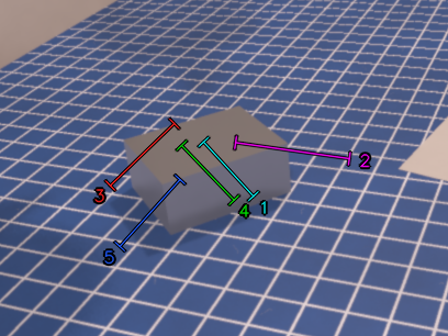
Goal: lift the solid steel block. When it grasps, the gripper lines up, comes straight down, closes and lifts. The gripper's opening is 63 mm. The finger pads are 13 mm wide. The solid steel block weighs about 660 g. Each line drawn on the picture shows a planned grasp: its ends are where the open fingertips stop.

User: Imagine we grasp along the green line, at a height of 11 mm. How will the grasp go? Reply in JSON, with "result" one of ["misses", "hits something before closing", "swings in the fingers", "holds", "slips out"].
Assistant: {"result": "holds"}
